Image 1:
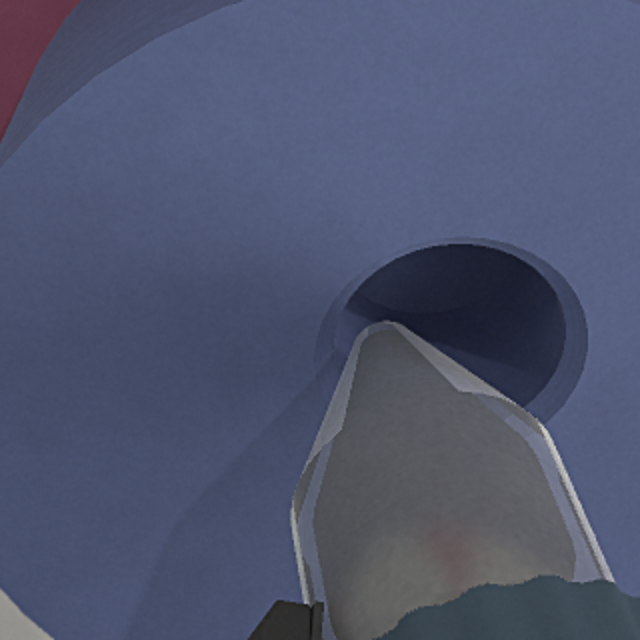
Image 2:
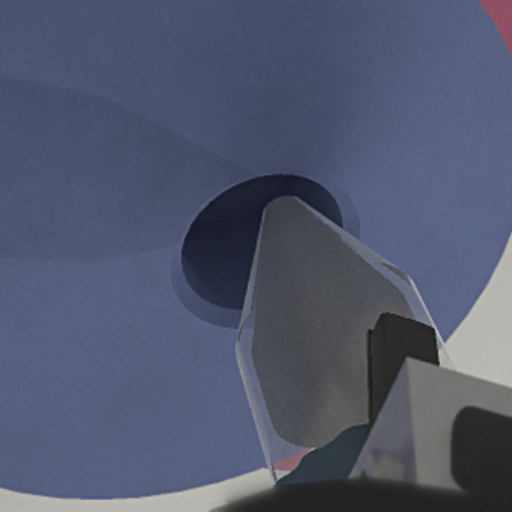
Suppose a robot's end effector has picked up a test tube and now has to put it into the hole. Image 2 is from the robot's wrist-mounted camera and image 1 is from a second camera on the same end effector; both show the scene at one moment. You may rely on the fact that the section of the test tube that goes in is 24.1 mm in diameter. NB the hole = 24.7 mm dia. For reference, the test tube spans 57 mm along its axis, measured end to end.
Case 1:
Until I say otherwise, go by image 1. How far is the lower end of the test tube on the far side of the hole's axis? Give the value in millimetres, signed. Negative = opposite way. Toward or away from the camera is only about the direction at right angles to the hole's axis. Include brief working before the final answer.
Image 1: leading end at [382, 345], hole at [453, 354]
Image 2: leading end at [283, 211], hole at [268, 252]
Let g be the gap along the axis, d the offset away from image 1's camera, and s the offset to the right in image 1
s ≈ -7.0 mm
In image 1 it looks -2.3 mm out along the axis: 0.61 g + 0.79 d + 0.04 s = -2.3
In image 2 it looks -4.3 mm out along the axis: 0.68 g - 0.15 d + 0.72 s = -4.3
Solving: g = 0.4 mm, d = -2.9 mm
Answer: -2.9
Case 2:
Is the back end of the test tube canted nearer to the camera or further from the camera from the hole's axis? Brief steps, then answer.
If it were straight, the test tube would be seen about 37° from end-on
It's seen about 40° from end-on
Its back end leans 40 - 37 = 3° further from the camera, so its leading end points nearer to the camera
Answer: Further
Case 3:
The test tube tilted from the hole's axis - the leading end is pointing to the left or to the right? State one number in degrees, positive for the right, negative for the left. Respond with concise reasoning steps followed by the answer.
Leading end at [382, 345]
30 mm back along its center line: [450, 572]
If it were straight, that would be at [406, 566]
The difference has a component of 42.6 px to the right
At about 12.33 px/mm, that's 42.6 / 12.33 = 3.5 mm
Its back end leans asin(3.5 / 30) = 7° that way, so its leading end points to the left
Answer: -7
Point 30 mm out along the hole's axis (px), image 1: [494, 574]
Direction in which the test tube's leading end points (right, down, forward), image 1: [-0.25, -0.48, 0.84]
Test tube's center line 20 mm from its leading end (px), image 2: [325, 318]
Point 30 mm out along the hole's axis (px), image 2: [342, 404]
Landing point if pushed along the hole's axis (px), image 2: [282, 209]
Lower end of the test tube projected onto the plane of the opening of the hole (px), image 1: [382, 341]
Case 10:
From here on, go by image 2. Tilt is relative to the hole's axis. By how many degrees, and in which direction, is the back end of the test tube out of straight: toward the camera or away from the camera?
6°, away from the camera
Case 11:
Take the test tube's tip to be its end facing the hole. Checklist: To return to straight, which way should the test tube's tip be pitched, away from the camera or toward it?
The tip should be pitched 6° away from the camera.
